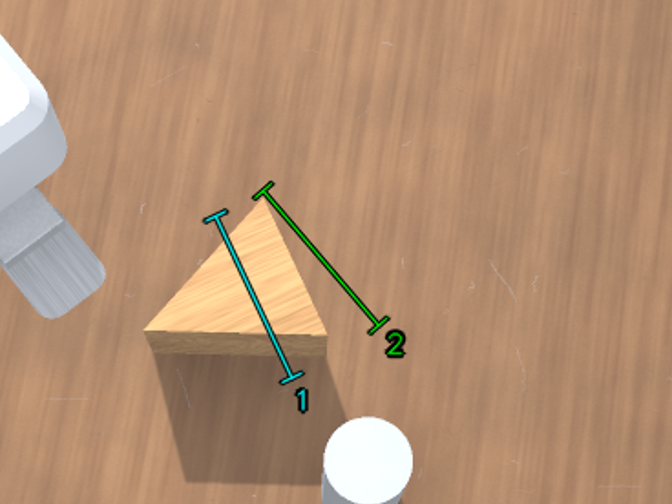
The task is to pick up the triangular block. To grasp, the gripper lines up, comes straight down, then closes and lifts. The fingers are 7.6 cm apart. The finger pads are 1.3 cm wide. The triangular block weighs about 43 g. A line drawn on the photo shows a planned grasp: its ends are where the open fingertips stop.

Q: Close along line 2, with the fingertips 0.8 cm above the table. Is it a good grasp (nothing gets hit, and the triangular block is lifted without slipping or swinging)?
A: No
